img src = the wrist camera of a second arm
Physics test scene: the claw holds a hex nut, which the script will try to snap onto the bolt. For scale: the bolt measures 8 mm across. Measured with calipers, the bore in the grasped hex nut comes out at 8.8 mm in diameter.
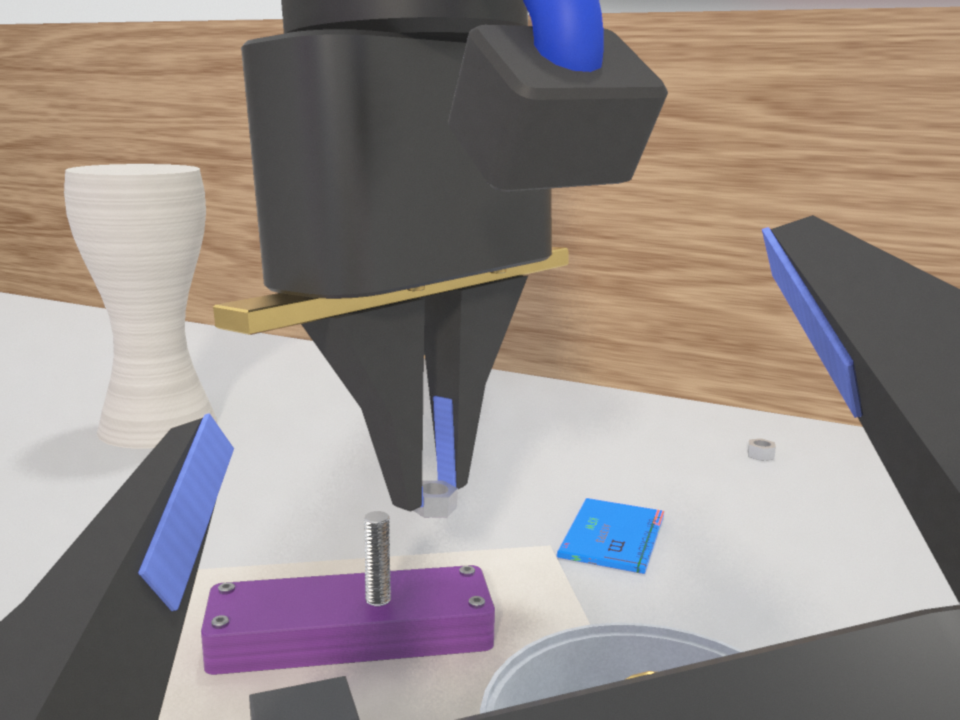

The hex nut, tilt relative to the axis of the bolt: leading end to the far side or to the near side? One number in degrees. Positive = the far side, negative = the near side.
-1

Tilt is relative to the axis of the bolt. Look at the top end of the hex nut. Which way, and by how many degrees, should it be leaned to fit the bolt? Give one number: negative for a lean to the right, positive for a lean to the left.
+3°

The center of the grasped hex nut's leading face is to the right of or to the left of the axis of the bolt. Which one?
right

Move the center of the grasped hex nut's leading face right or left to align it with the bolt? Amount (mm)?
17.3 mm left

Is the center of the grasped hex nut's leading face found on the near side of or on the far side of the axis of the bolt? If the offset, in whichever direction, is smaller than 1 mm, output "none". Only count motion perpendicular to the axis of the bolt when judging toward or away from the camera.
far side

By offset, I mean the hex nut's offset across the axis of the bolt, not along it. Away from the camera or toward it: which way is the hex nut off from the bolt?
away
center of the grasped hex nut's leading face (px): (433, 508)
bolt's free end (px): (376, 516)
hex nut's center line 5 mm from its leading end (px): (433, 494)
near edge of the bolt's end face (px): (376, 522)
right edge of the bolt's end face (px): (389, 516)
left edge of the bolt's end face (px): (364, 516)
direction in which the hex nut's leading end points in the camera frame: [-0.07, 0.96, 0.27]
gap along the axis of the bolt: 1.2 mm
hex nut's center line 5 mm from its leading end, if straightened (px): (433, 494)
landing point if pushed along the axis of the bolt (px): (433, 512)
